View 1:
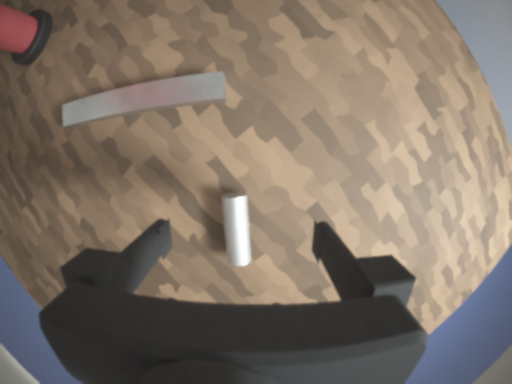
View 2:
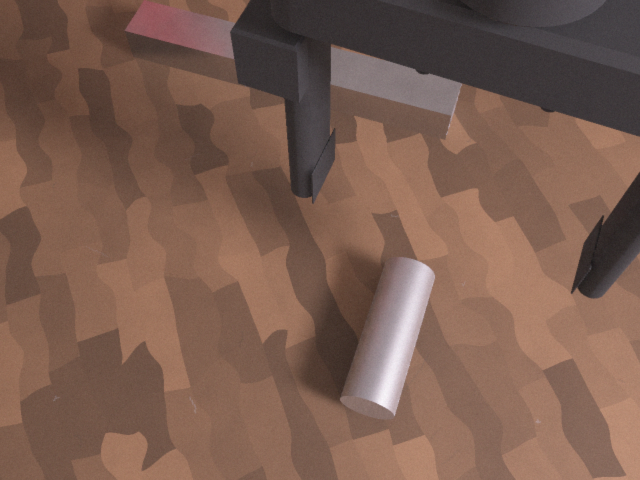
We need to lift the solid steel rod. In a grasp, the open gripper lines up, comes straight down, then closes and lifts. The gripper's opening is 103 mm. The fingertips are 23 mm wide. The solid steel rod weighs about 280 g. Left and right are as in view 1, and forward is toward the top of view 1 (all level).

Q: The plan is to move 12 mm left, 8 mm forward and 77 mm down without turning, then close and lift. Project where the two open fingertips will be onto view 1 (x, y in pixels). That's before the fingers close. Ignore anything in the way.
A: (183, 197) and (284, 199)

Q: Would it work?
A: Yes.

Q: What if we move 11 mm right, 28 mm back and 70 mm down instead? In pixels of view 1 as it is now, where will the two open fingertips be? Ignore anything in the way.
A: (205, 232) and (305, 233)

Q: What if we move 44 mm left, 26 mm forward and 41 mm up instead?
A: (82, 213) and (248, 220)

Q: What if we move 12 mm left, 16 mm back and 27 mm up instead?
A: (145, 268) and (301, 274)

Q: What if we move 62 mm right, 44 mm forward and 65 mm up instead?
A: (255, 195) and (455, 196)
